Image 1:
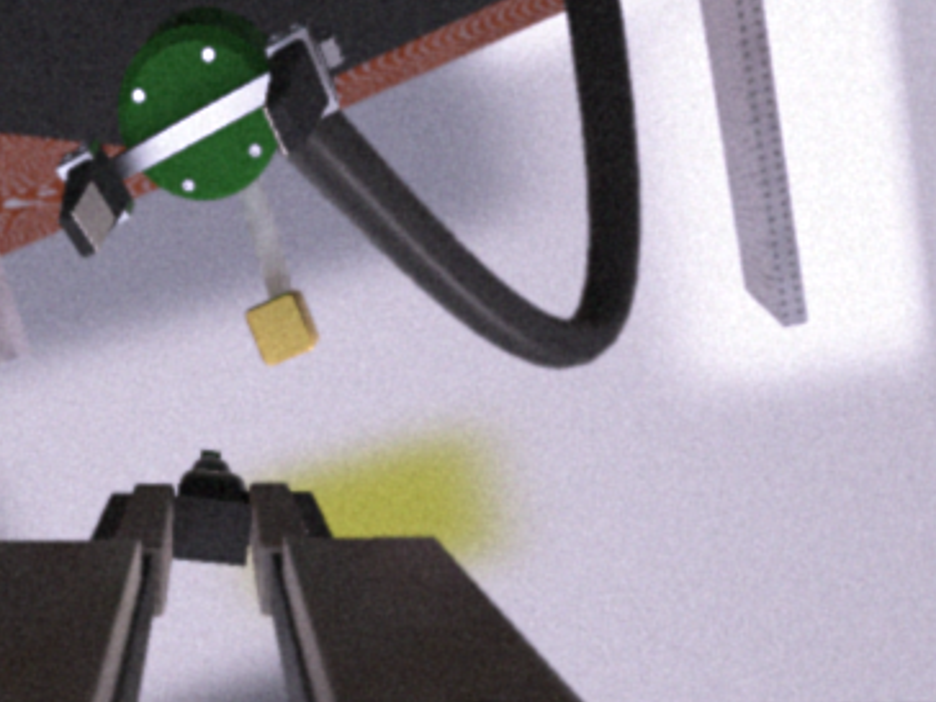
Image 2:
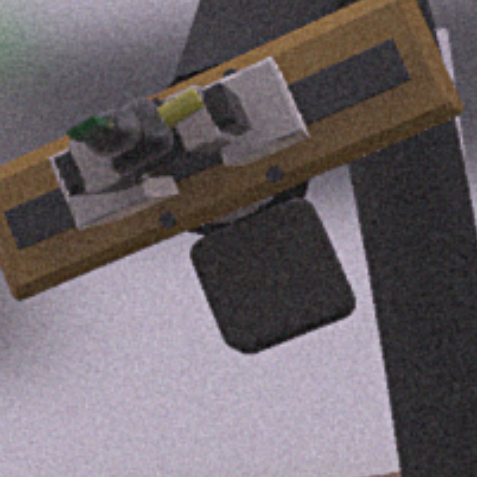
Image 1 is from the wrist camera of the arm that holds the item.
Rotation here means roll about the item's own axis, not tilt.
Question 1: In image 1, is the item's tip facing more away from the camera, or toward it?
away
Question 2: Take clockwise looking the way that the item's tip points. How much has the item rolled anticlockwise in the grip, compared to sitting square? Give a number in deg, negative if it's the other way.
-7
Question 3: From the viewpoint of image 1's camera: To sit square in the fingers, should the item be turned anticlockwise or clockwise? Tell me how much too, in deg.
anticlockwise, 7°
